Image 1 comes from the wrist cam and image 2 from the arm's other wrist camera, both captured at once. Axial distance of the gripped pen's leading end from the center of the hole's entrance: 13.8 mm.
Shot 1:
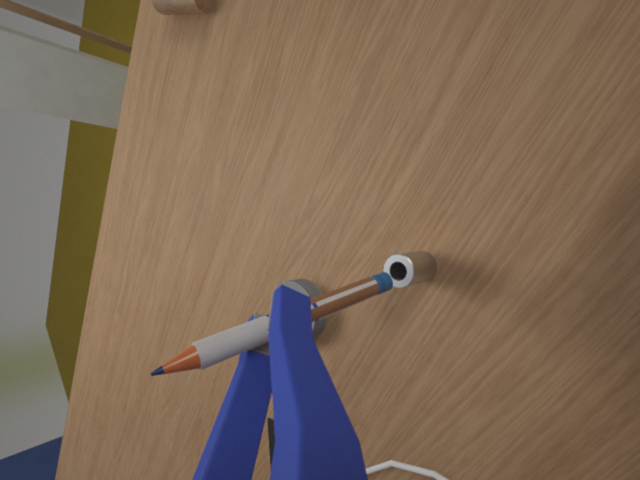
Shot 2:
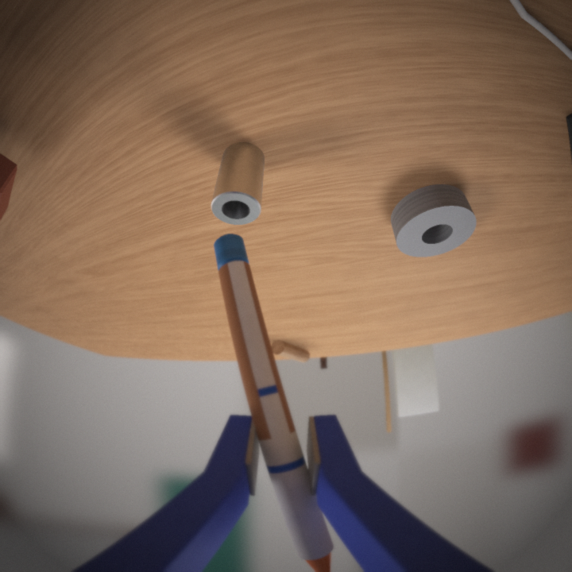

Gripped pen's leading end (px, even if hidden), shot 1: (387, 280)
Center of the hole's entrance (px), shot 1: (397, 271)
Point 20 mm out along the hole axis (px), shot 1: (374, 275)
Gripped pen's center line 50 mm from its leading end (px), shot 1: (287, 320)
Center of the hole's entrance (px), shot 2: (235, 210)
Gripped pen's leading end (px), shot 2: (228, 240)
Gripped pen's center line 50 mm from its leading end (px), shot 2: (277, 436)
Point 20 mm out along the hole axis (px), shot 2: (228, 266)
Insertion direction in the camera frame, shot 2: [0.00, -0.90, 0.44]
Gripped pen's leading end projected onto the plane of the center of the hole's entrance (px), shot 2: (233, 202)
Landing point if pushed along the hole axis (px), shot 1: (402, 276)
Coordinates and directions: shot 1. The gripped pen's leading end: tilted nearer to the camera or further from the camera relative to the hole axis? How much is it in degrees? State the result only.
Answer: Nearer, 15 degrees
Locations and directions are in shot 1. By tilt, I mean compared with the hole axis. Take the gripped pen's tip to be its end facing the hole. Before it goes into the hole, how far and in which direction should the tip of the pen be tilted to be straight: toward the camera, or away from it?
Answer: 15° away from the camera
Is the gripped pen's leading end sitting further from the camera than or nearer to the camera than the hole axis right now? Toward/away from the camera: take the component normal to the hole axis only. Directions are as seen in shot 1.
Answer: Nearer
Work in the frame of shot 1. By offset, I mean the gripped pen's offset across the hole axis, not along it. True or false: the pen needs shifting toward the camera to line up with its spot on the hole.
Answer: False
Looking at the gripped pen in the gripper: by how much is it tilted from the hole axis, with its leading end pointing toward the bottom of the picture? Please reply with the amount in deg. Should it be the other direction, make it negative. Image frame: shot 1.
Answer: -6
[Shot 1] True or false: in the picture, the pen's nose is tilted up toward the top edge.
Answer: True
